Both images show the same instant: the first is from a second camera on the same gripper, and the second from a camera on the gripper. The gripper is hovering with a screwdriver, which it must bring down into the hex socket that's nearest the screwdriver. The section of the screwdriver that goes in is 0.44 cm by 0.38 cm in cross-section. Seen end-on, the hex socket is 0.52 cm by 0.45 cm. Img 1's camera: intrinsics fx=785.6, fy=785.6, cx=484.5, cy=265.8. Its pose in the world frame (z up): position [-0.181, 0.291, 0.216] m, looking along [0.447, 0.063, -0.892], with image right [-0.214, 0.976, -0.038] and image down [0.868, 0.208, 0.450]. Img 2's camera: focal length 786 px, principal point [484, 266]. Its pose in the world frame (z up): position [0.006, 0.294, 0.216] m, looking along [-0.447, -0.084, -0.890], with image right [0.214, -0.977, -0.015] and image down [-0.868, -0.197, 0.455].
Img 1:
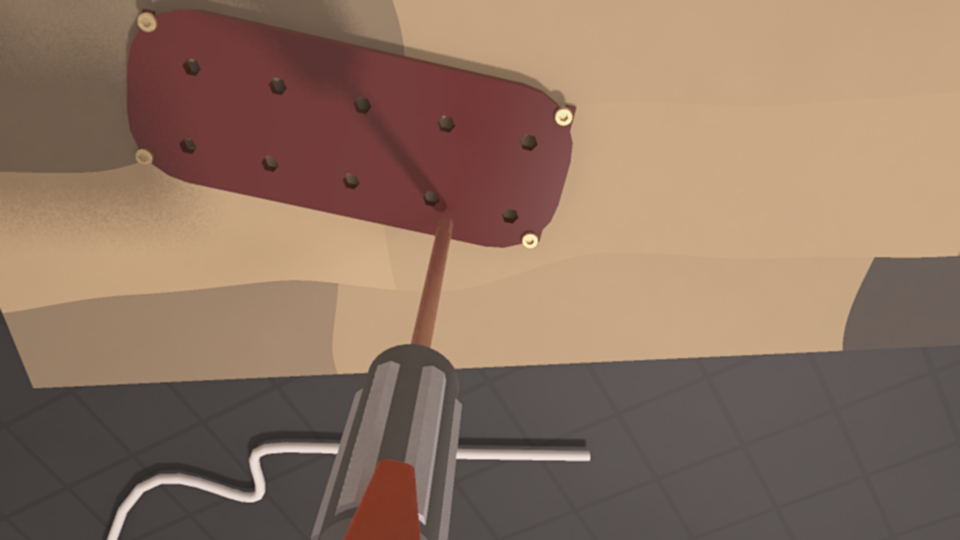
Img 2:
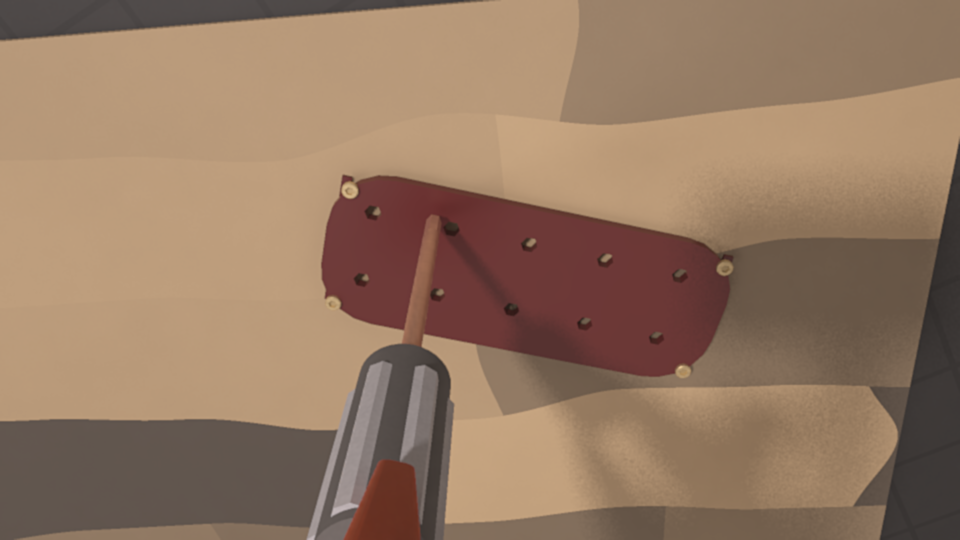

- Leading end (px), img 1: [445, 222]
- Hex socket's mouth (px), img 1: [431, 199]
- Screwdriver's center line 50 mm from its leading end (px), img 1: [428, 308]
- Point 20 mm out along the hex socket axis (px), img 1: [423, 226]
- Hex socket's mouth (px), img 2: [451, 229]
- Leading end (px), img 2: [434, 220]
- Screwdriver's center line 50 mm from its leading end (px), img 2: [418, 307]
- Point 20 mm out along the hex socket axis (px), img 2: [447, 258]
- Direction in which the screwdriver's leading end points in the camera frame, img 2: [0.02, -0.46, 0.89]
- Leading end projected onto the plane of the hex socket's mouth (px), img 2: [435, 213]
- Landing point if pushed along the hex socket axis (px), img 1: [447, 215]
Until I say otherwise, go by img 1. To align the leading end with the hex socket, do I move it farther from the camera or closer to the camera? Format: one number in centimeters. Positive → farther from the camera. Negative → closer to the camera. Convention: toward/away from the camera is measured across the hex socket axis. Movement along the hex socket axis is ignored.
-0.38
